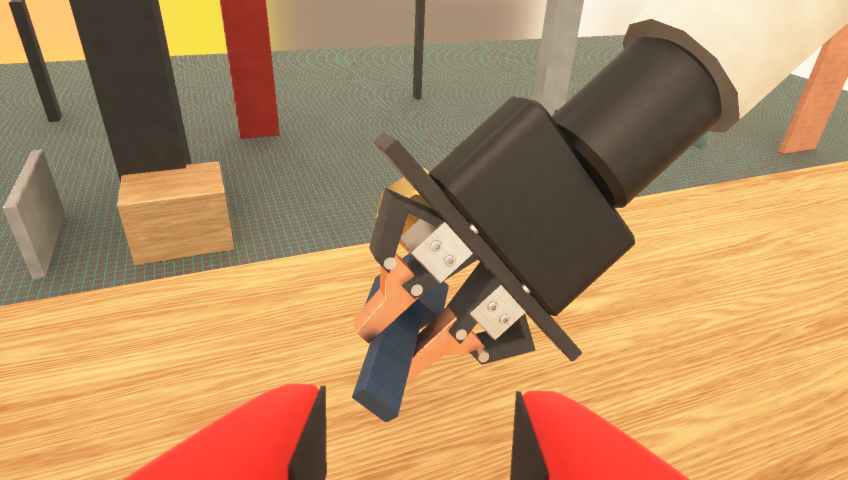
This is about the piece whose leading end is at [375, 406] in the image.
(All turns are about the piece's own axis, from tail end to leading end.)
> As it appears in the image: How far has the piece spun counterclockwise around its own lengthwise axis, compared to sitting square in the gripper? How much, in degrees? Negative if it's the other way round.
6
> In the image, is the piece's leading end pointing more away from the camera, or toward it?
toward
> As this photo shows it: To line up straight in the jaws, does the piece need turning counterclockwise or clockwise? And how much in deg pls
clockwise, 6°
